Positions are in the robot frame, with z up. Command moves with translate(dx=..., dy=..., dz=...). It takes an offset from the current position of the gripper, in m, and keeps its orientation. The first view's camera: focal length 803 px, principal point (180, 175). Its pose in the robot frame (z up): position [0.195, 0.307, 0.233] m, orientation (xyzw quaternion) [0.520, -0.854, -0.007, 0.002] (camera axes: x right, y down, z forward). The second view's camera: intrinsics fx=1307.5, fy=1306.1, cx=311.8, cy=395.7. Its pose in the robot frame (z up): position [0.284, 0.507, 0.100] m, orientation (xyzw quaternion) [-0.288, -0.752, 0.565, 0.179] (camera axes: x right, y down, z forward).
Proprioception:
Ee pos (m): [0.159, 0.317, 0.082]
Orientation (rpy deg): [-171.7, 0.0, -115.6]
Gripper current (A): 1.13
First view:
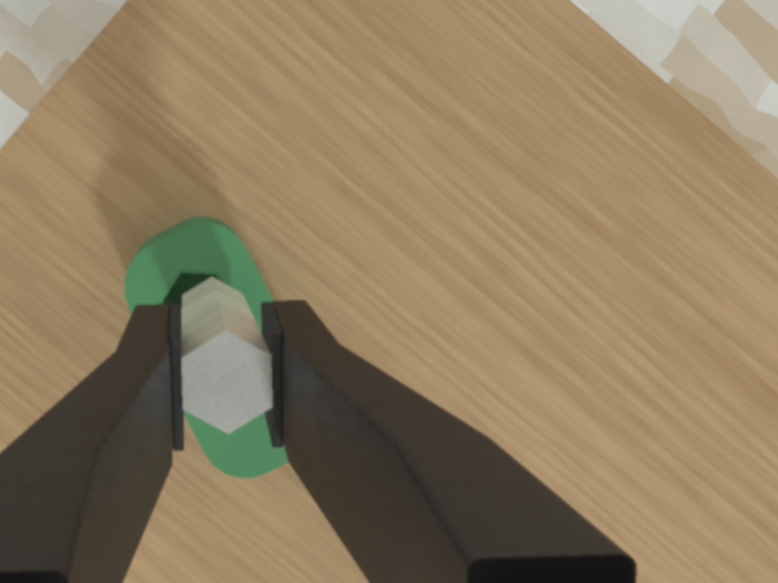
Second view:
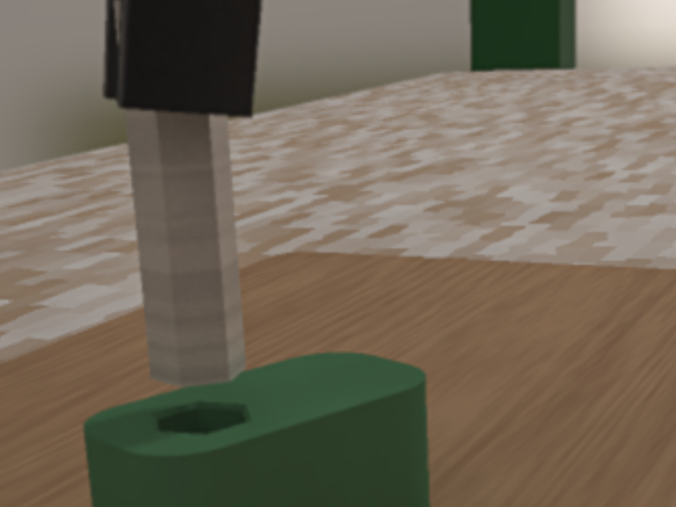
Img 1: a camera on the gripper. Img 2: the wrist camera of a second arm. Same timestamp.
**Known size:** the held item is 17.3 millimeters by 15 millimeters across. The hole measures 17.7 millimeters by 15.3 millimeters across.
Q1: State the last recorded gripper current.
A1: 1.13 A

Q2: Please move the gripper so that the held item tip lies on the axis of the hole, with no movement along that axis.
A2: translate(dx=0.002, dy=0.003, dz=0.000)
